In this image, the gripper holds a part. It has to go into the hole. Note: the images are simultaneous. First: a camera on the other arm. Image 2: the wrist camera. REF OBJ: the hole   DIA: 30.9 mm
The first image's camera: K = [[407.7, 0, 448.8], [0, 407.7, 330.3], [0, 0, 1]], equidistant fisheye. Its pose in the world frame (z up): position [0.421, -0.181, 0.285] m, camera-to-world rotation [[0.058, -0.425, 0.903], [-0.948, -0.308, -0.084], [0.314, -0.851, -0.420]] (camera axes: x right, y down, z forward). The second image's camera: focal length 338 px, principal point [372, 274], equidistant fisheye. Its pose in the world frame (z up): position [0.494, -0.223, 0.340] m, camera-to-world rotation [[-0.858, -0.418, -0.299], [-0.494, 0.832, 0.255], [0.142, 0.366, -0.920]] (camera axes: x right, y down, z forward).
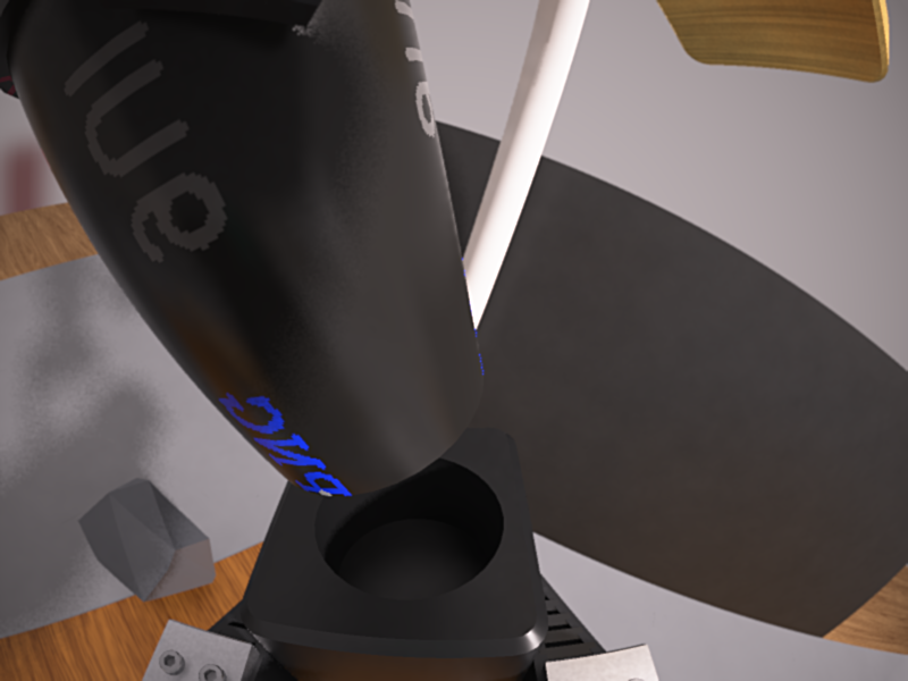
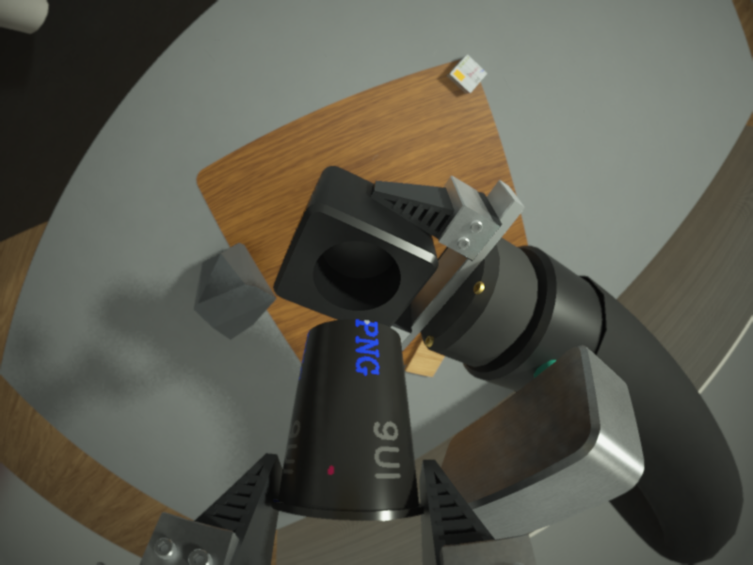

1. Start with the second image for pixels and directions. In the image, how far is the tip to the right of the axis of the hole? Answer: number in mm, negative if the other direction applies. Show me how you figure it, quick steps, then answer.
Tip at [353, 340], hole at [356, 278]
Gap along the axis ≈ 25.3 mm
Pushed straight in, it lands at [358, 286]
Its miss has a component of 2.2 px right
Scale that way ≈ 2.84 px/mm
Offset = 2.2 / 2.84 = 0.8 mm
Answer: 0.8
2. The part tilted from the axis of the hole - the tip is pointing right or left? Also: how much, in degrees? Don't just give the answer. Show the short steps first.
Tip at [353, 340]
30 mm back along its center line: [350, 441]
If it were straight, that would be at [347, 431]
The difference has a component of 4.4 px right
At about 3.92 px/mm, that's 4.4 / 3.92 = 1.1 mm
Its rear end leans asin(1.1 / 30) = 2° that way, so its tip points left
Answer: left, 2°
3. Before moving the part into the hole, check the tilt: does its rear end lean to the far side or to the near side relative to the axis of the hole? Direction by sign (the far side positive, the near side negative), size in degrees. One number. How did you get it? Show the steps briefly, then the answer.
If it were straight, the part would be seen about 49° from end-on
It's seen about 66° from end-on
Its rear end leans 66 - 49 = 17° to the far side, so its tip points to the near side
Answer: 17
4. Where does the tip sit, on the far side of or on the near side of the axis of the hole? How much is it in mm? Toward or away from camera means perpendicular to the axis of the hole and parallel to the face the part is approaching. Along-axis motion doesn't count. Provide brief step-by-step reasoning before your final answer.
The second image: tip at [353, 340], hole at [356, 278]
The first image: tip at [369, 398], hole at [408, 517]
Let g be the gap along the axis, d the offset away from the second image's camera, and s the offset to the right in the second image
s ≈ 0.8 mm
In the second image it looks 18.5 mm out along the axis: 0.62 g + 0.78 d = 18.5
In the first image it looks -3.3 mm across the axis (right is positive): -0.97 d + 0.23 s = -3.3
Solving: g = 25.3 mm, d = 3.6 mm
Answer: far side, 3.6 mm
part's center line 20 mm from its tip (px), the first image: [296, 250]
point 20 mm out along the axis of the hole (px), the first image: [398, 422]
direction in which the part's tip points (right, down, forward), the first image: [0.26, 0.80, 0.54]
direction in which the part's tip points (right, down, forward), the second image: [0.01, -0.82, 0.57]
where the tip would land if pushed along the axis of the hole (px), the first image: [388, 526]
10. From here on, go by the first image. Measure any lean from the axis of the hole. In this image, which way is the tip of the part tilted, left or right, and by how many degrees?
Right, 17 degrees
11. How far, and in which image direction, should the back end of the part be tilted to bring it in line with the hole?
17° to the right
